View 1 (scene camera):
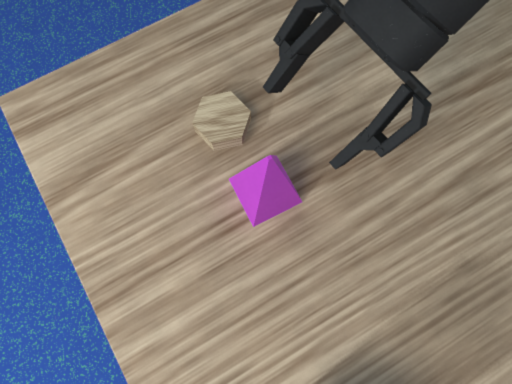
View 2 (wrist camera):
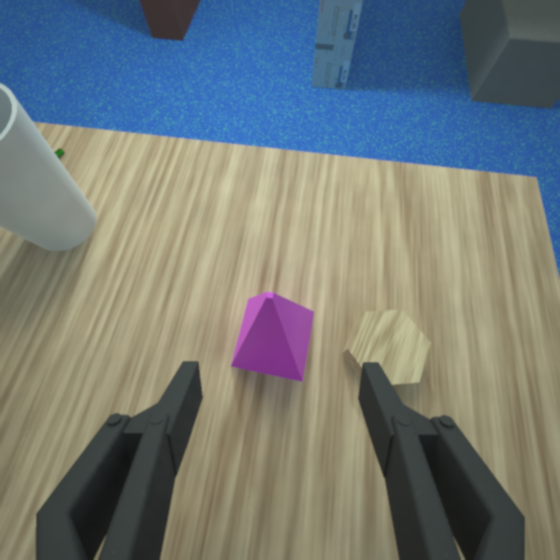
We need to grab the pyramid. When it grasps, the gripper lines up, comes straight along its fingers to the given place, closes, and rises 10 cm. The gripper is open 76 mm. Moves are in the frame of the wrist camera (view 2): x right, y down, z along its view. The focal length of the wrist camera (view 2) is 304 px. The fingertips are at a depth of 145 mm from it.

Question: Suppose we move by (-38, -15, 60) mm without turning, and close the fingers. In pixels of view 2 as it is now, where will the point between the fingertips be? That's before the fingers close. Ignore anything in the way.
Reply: (223, 329)

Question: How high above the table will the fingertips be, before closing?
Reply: 49 mm

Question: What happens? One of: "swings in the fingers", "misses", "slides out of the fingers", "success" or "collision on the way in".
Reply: collision on the way in
